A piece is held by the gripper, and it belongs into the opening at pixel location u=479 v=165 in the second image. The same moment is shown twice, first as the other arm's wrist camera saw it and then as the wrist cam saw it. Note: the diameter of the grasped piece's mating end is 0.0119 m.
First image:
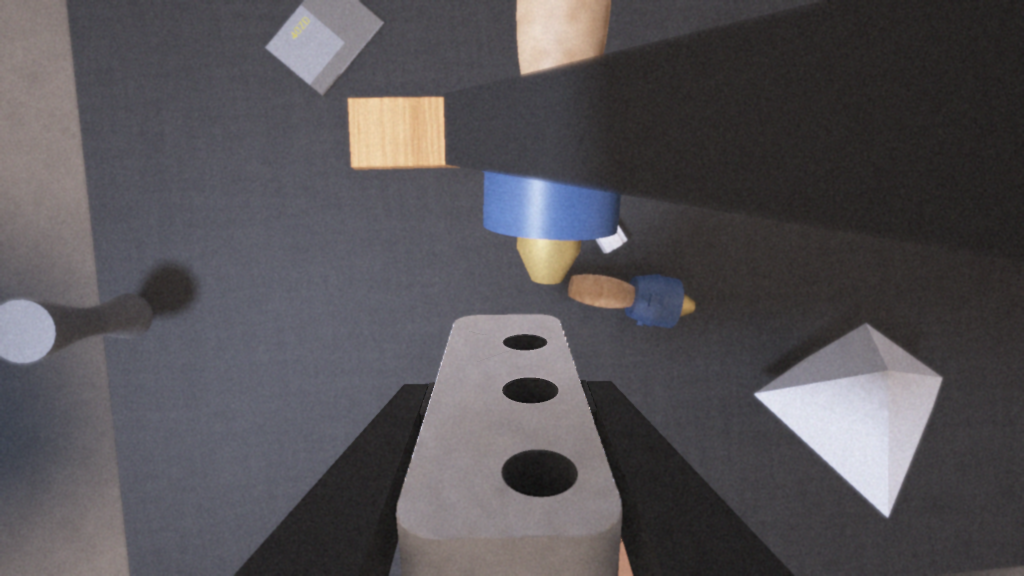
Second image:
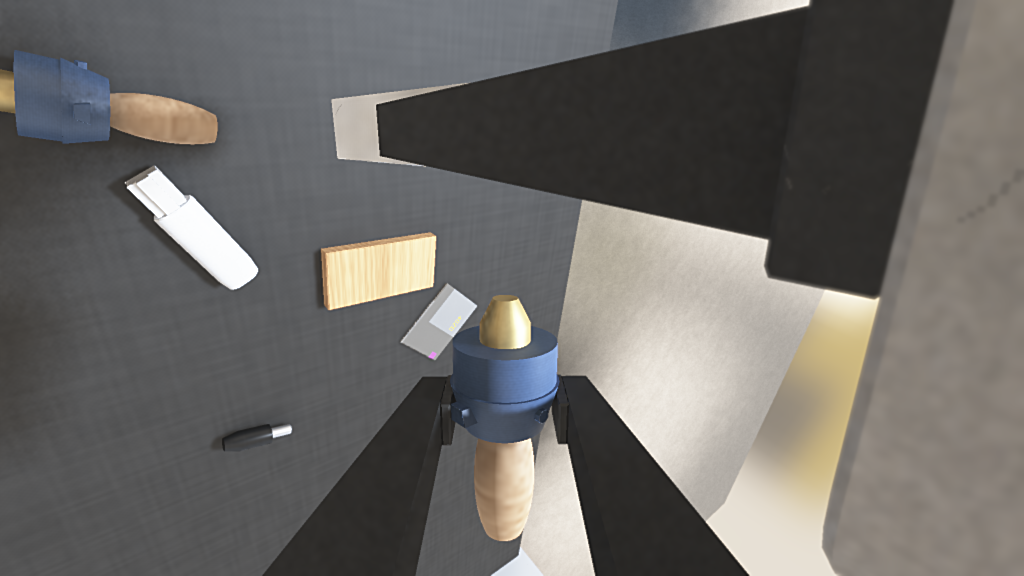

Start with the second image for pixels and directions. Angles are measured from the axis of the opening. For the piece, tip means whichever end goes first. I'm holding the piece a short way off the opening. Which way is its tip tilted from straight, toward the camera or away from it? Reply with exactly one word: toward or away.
away
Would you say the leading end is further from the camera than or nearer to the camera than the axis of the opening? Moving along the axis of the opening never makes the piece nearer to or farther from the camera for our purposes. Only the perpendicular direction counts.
Nearer
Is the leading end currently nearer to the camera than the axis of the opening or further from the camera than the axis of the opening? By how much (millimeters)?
10.6 mm nearer
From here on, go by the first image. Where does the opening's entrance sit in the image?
(530, 389)
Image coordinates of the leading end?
(546, 279)
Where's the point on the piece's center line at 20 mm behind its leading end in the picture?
(553, 172)
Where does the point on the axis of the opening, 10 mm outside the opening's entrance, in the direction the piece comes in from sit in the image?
(530, 349)
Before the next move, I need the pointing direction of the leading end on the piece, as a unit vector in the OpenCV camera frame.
[-0.04, 0.96, 0.29]
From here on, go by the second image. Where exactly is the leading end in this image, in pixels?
(505, 298)
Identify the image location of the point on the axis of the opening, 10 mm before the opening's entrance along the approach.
(480, 208)
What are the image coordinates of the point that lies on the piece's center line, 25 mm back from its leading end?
(504, 397)
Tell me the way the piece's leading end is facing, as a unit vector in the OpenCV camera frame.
[0.01, -0.97, -0.24]
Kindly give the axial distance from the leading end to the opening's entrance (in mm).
28.9
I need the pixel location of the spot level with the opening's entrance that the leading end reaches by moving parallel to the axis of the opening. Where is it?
(505, 168)
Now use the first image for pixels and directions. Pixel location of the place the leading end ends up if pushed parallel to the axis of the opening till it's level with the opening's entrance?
(545, 415)
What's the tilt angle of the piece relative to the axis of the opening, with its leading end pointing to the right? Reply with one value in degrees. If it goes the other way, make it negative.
-3
